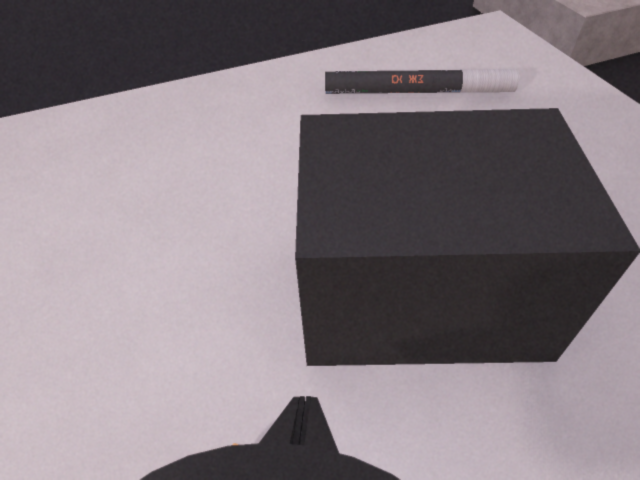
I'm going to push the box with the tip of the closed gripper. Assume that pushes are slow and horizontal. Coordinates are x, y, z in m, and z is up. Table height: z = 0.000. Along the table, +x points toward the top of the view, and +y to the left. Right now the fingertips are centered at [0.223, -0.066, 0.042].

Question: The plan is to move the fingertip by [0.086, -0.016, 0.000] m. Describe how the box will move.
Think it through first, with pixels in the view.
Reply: The push goes from [305, 409] to [344, 221].
In the view, it goes mostly up.
The center of mass is at [429, 239]. Projected to the push's height, it's at [430, 235].
The push's line passes left of the center of mass.
Pushing up, left of the center of mass, turns it clockwise.
Answer: It slides, and turns clockwise by about 35° (seen from above).

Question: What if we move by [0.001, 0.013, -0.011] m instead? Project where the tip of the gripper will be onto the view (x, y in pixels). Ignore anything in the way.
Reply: [270, 420]
